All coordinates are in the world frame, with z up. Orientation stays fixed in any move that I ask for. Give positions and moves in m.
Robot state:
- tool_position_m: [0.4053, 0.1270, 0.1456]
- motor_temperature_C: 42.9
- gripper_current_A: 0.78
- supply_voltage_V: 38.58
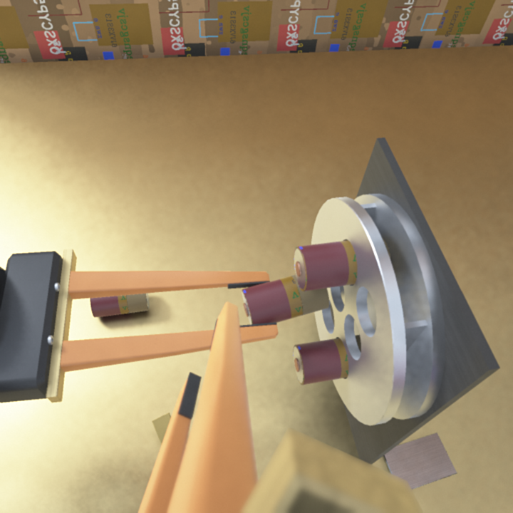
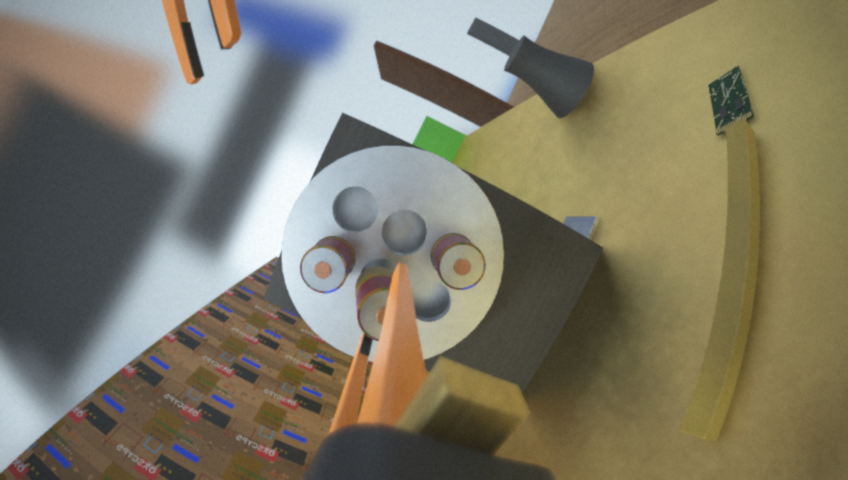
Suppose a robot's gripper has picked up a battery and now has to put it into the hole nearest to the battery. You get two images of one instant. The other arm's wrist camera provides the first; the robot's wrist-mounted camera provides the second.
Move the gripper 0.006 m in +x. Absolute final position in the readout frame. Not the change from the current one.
[0.4113, 0.1270, 0.1456]
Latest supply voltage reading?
38.58 V
